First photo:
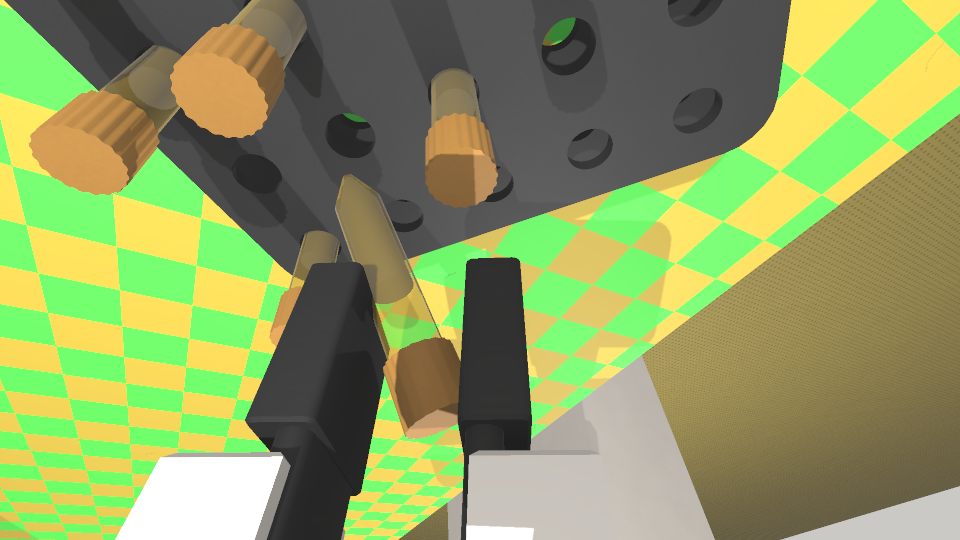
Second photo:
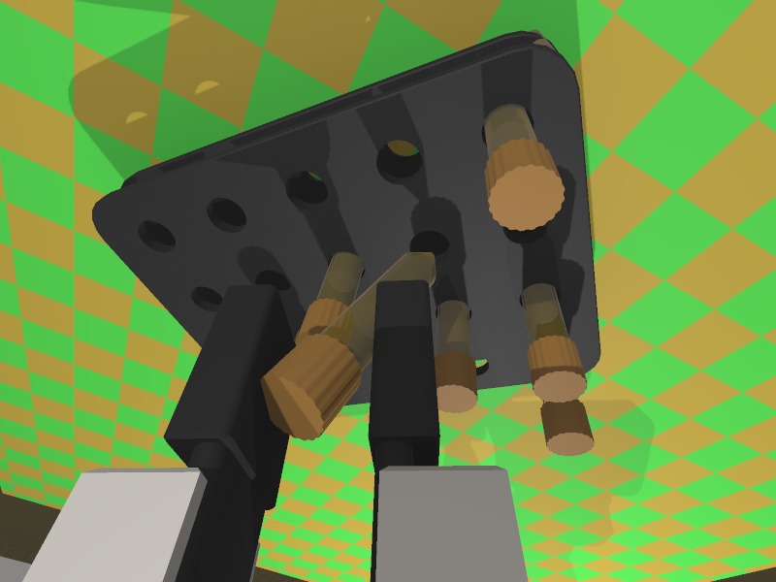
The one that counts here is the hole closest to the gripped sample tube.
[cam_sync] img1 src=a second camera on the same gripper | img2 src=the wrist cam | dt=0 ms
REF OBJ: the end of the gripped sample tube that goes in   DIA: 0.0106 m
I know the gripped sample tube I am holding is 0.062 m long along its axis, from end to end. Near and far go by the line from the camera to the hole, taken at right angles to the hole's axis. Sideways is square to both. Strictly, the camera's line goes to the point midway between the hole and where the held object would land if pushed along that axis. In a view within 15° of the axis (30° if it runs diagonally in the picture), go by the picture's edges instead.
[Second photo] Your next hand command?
Tilt the gripped sample tube's back end 19° right and 10° farther from the camera, pivoting on its tip. Shift the gripped sample tube 4.8 mm farther from the camera. Then slide it straight in.
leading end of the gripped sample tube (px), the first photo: [348, 178]
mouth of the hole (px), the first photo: [350, 136]
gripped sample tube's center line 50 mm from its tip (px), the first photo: [418, 357]
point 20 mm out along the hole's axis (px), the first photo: [339, 183]
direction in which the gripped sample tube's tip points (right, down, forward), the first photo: [-0.41, -0.76, 0.51]
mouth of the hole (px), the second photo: [429, 248]
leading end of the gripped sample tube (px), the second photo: [430, 256]
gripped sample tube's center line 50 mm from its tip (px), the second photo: [330, 364]
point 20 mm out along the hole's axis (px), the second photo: [426, 291]
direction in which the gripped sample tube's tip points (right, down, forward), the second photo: [0.44, -0.46, 0.77]
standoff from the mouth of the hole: 11.0 mm
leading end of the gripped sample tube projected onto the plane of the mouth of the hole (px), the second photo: [431, 234]
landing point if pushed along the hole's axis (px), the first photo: [353, 153]

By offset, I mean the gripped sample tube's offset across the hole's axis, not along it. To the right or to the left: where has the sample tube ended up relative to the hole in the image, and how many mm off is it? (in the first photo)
To the right, 1.6 mm

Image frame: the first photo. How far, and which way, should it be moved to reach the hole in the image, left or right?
1.6 mm left
